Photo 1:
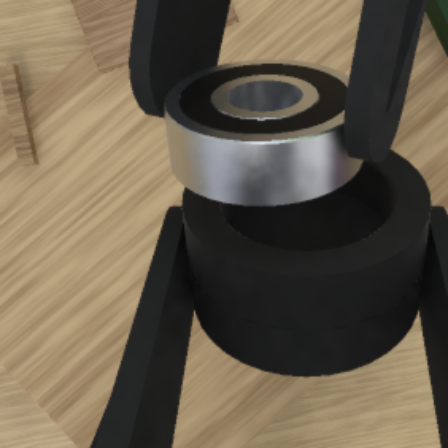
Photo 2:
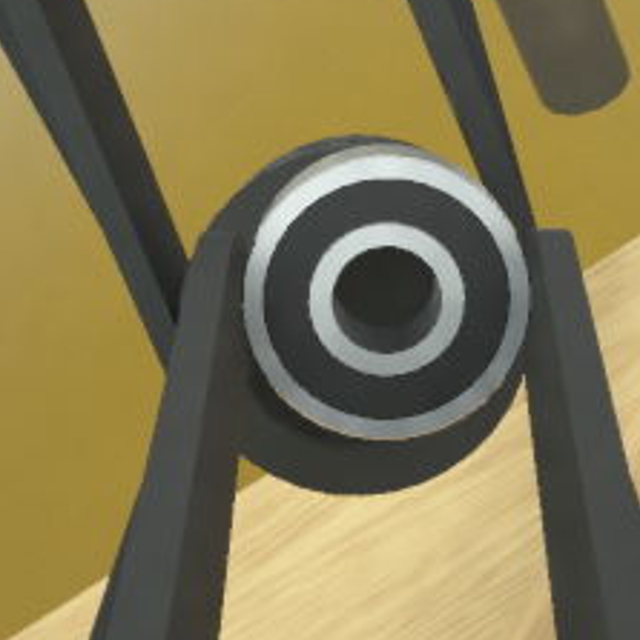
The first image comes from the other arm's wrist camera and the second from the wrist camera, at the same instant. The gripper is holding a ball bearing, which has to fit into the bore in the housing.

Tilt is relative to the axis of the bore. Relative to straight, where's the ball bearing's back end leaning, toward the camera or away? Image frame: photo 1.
It's leaning away from the camera.
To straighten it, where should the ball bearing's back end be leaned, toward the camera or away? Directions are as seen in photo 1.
It should be leaned toward the camera.
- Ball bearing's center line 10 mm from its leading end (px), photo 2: [386, 298]
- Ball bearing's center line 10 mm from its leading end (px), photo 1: [265, 100]
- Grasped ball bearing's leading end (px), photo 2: [384, 277]
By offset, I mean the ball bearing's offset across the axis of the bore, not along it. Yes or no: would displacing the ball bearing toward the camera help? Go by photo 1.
No
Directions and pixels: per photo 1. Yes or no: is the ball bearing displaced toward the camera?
Yes
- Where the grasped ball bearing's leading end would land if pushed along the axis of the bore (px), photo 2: [384, 259]
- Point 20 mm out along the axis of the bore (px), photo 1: [306, 98]
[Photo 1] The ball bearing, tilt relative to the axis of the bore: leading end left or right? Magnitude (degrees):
0°
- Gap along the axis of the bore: 13 mm
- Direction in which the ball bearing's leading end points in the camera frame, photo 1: [0.01, 0.87, 0.48]
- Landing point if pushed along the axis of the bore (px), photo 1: [269, 212]
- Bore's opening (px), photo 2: [355, 323]
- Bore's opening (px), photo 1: [306, 192]
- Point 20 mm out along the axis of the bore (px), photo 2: [351, 362]
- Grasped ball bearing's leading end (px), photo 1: [267, 153]
